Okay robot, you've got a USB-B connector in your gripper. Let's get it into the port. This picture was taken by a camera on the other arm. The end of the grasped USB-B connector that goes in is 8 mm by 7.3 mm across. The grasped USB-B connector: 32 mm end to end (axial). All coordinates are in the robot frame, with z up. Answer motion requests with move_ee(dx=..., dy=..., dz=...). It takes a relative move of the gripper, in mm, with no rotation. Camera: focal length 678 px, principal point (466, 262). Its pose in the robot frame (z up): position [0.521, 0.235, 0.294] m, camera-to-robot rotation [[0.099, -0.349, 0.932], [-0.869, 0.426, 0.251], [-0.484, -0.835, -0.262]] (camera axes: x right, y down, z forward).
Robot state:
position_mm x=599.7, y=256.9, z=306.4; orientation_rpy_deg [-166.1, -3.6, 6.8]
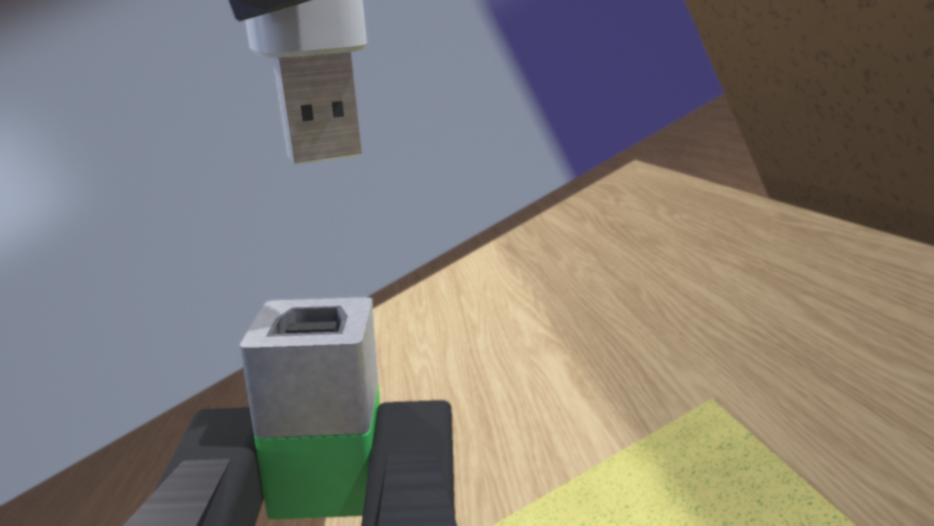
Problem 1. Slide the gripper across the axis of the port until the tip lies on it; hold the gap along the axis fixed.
move_ee(dx=-0.3, dy=3.2, dz=1.7)
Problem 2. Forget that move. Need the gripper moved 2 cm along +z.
move_ee(dx=0.0, dy=0.0, dz=20.0)
